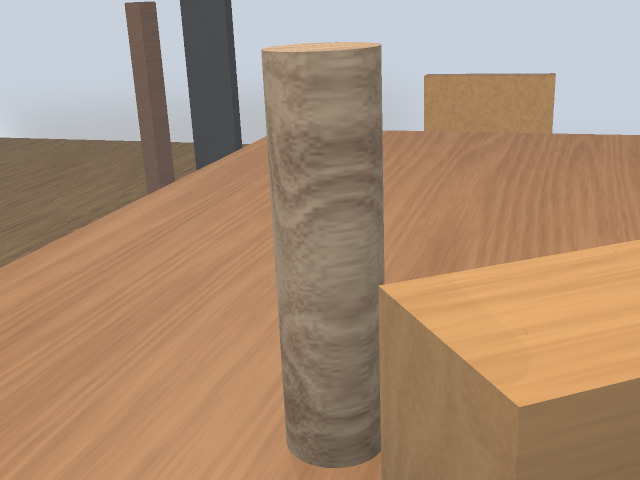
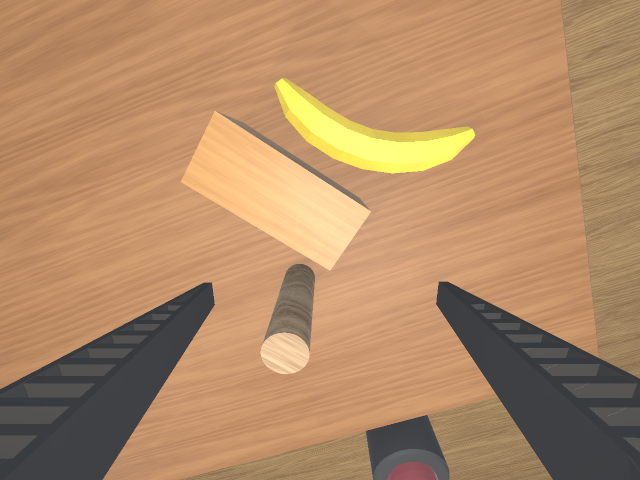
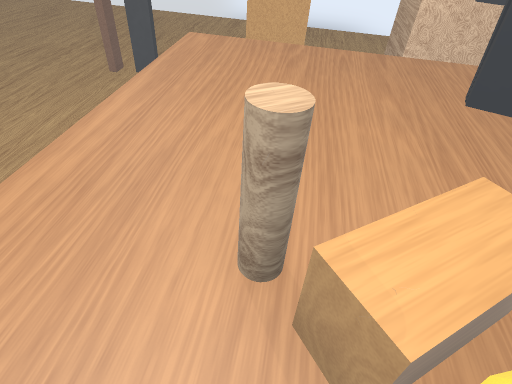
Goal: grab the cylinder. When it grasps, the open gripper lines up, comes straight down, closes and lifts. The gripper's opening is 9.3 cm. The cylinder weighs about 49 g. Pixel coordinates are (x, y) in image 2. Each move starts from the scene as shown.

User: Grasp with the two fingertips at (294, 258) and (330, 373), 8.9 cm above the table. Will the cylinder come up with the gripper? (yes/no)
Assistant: no

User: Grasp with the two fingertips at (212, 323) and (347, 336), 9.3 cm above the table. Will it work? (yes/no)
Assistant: yes

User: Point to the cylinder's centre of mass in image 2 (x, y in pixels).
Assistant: (294, 306)

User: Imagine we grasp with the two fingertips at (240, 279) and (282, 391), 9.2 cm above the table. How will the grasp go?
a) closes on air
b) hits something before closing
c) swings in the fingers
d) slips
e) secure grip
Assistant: d

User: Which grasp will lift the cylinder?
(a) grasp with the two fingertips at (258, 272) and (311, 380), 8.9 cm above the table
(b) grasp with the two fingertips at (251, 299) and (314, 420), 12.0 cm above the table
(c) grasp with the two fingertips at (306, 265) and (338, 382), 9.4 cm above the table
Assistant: (a)

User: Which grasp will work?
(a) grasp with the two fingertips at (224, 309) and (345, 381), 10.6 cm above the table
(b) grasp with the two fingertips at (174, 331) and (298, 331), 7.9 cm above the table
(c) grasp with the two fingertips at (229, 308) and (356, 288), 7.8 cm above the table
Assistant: (a)

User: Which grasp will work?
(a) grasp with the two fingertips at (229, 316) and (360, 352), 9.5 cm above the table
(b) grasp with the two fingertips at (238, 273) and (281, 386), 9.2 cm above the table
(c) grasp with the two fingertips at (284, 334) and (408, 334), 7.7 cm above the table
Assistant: (a)
